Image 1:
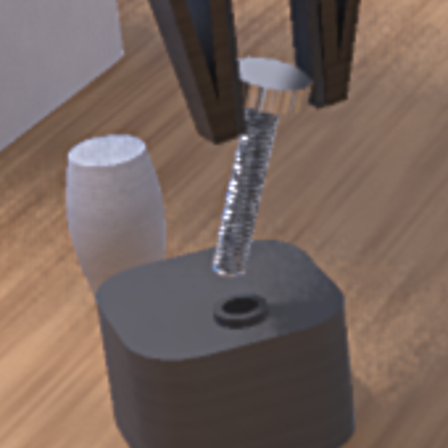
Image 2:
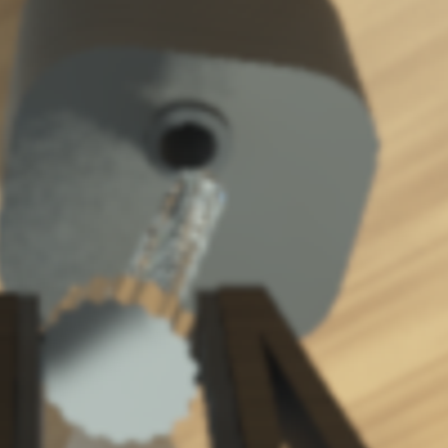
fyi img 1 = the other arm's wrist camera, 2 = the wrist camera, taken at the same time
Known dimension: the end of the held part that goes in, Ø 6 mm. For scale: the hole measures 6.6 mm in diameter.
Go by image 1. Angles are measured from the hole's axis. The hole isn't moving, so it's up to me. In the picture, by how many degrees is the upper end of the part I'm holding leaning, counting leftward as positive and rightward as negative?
-17°
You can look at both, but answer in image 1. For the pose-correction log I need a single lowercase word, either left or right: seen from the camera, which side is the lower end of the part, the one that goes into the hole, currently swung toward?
left
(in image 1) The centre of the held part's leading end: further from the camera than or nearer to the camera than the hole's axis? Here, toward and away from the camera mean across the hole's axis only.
further
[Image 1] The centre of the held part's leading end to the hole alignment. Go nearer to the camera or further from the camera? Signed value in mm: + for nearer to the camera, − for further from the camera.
1.3
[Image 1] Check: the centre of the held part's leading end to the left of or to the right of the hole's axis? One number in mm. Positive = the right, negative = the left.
-1.2
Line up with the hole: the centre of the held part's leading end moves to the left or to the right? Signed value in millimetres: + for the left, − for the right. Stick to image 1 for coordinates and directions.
-1.2
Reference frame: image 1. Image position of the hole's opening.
(239,306)
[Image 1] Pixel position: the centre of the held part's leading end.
(228,269)
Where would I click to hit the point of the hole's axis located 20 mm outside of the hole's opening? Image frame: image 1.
(227,204)
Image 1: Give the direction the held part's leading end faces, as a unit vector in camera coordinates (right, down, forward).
[-0.17, 0.88, 0.44]
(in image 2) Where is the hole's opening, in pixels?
(188,147)
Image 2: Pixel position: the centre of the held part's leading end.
(197,194)
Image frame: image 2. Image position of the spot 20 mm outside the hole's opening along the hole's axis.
(201,253)
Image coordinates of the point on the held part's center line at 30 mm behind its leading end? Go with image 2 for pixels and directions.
(134,329)
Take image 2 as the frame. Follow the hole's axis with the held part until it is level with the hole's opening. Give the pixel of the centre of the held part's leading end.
(192,160)
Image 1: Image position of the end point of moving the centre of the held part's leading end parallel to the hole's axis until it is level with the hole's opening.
(232,303)
